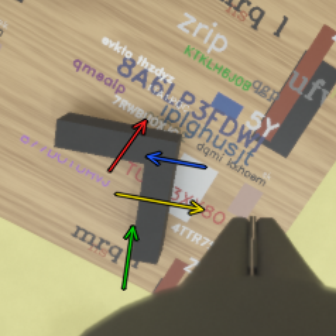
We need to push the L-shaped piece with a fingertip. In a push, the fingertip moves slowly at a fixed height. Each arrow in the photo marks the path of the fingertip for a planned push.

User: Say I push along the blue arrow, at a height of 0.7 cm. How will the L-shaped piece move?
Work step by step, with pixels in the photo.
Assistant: The push goes from (205, 167) to (148, 156).
In the photo, it goes mostly left.
The center of mass is at (136, 174).
The push's line passes above the center of mass.
Pushing left, above the center of mass, turns it counterclockwise.
Answer: It slides, and turns counterclockwise by about 25° (seen from above).
